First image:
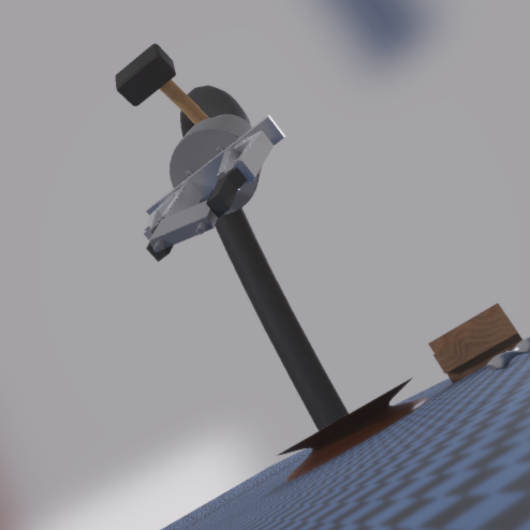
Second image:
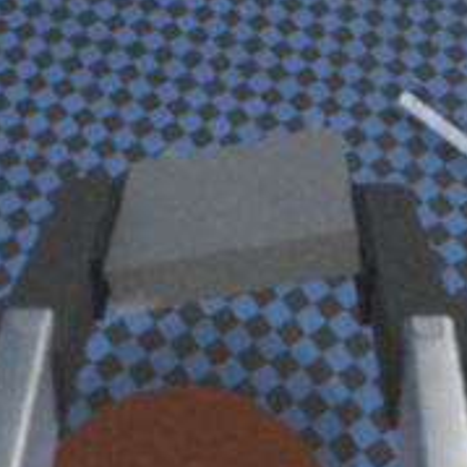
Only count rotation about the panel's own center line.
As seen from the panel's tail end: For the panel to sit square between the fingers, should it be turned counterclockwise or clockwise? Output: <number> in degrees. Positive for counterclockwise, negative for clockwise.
-13
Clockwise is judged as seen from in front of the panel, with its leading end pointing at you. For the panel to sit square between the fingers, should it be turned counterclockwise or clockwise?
Counterclockwise
